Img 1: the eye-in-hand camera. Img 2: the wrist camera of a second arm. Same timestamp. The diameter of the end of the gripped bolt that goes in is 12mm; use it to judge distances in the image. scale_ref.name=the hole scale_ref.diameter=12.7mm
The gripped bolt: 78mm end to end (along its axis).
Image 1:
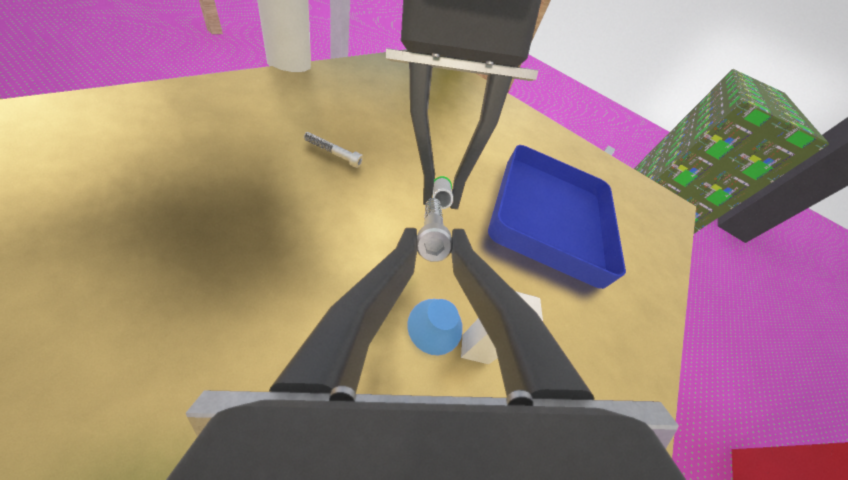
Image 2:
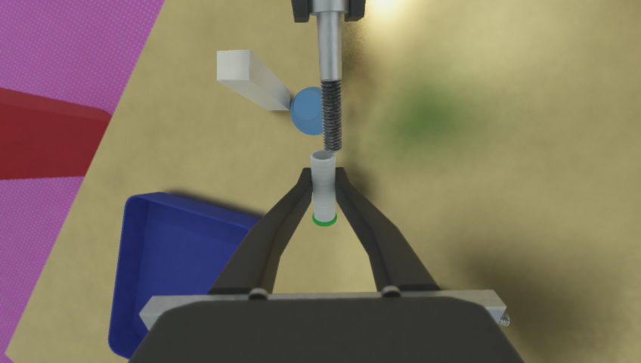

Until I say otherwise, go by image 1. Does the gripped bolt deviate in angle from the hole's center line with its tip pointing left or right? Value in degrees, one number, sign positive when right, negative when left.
-2

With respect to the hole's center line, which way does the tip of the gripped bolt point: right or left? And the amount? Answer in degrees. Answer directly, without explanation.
left, 2°

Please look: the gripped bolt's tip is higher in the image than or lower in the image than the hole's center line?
lower

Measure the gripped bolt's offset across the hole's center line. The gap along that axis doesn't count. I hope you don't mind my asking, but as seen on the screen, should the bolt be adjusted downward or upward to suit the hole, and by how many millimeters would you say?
Upward, 5 mm

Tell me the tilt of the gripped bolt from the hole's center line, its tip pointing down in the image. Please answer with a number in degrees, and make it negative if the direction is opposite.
-1

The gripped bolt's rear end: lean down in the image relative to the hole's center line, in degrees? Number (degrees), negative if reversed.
1
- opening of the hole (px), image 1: [442, 199]
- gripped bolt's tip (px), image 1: [433, 205]
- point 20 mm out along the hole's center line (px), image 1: [443, 205]
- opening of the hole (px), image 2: [322, 154]
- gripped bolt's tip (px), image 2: [332, 148]
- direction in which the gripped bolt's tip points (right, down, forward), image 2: [0.04, 0.85, 0.53]
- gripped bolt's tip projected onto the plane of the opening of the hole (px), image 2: [332, 150]
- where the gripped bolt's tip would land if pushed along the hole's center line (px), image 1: [433, 205]

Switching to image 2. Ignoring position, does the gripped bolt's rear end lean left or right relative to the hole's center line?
left

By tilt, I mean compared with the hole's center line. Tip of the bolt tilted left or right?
Right

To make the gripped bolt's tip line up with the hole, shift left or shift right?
left
